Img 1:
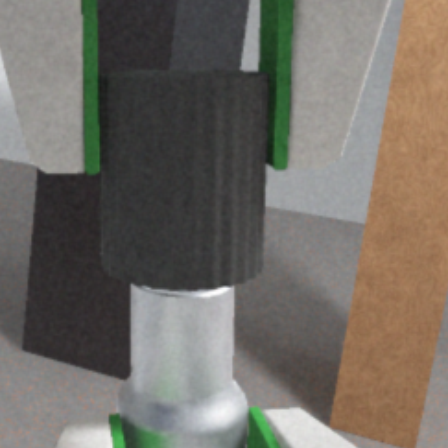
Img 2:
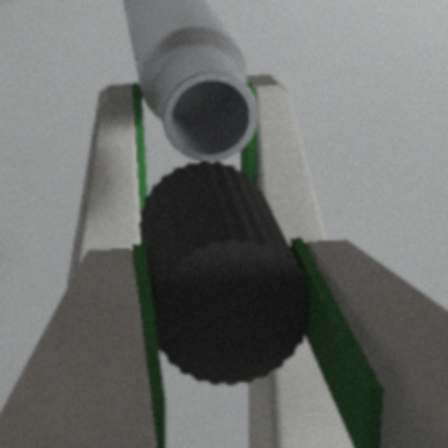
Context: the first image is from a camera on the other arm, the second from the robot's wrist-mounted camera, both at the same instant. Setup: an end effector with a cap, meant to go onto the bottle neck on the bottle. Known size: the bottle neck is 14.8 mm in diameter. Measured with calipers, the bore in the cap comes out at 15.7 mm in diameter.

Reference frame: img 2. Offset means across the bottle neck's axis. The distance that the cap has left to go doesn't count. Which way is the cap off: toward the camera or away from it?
Away from the camera, 12.5 mm.
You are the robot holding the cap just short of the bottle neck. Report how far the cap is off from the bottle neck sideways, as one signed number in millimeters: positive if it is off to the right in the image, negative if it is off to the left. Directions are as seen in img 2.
-6.2 mm
